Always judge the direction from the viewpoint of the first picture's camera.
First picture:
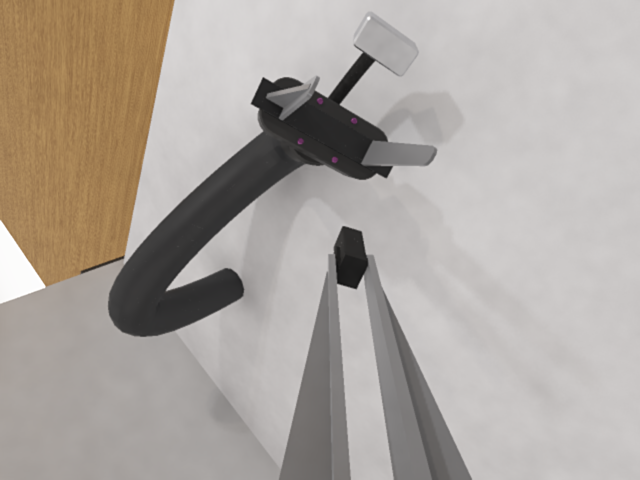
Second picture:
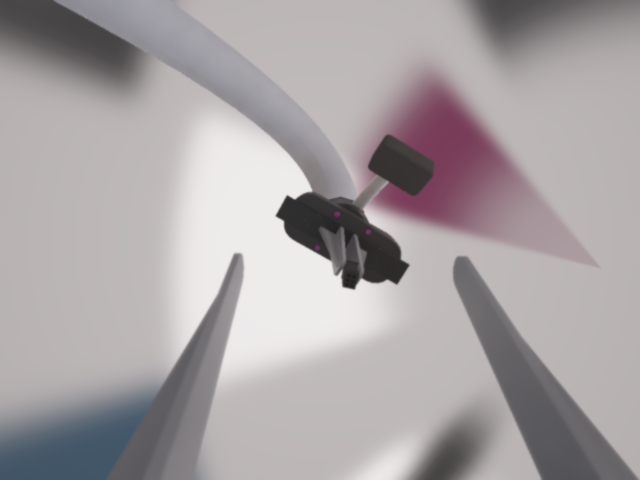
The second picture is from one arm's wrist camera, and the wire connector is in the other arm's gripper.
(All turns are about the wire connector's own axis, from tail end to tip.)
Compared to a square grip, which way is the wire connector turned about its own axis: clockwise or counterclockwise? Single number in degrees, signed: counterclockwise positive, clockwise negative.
-17.7
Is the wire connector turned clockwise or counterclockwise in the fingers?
clockwise
